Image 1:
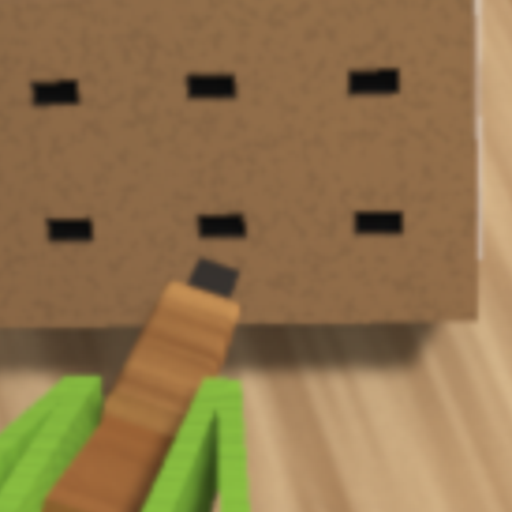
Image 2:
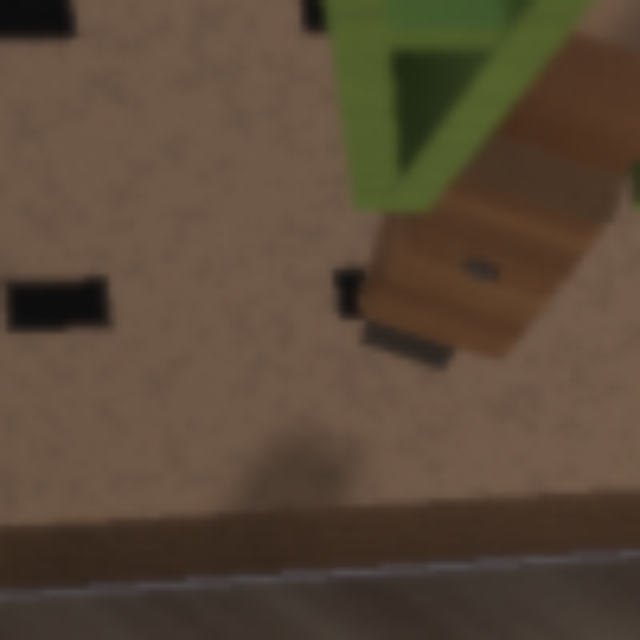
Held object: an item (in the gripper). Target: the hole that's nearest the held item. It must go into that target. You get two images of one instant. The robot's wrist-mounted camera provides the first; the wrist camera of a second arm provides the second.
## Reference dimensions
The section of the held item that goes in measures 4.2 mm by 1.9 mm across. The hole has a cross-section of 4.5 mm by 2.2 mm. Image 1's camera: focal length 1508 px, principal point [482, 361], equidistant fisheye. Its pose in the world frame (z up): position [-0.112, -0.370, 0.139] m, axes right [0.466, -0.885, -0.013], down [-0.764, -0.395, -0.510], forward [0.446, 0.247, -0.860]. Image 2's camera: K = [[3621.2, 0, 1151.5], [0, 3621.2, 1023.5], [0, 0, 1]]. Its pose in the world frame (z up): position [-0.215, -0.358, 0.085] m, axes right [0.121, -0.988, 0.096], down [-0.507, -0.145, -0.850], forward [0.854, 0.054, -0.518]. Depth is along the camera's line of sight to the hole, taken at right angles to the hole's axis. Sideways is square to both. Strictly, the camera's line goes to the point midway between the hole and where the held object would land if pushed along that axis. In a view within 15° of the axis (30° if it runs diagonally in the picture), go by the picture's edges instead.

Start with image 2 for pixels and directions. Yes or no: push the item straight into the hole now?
No. Twist the item 21° counterclockwise, as seen from its back end. Move the item 3 mm up in the image. Then push it straight in.
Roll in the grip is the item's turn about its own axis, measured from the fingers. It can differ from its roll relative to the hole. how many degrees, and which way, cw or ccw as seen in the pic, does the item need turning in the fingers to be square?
20° ccw
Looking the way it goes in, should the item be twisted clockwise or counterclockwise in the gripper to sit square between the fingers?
It should be twisted counterclockwise in the gripper.
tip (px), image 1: [217, 271]
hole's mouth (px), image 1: [221, 226]
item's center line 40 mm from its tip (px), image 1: [130, 469]
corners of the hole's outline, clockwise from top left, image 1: [198, 216], [243, 215], [244, 236], [199, 237]
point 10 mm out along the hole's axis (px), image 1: [204, 262]
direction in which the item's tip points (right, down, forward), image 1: [0.00, -0.41, 0.91]
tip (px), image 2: [405, 339]
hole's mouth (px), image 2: [385, 291]
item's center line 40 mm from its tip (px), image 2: [570, 86]
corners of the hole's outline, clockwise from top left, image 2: [336, 271], [428, 268], [434, 311], [341, 315]
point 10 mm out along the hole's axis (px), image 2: [417, 237]
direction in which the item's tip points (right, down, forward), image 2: [-0.35, 0.06, 0.93]
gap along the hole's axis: 4 mm
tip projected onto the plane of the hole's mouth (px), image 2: [393, 358]
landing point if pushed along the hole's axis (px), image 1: [223, 258]
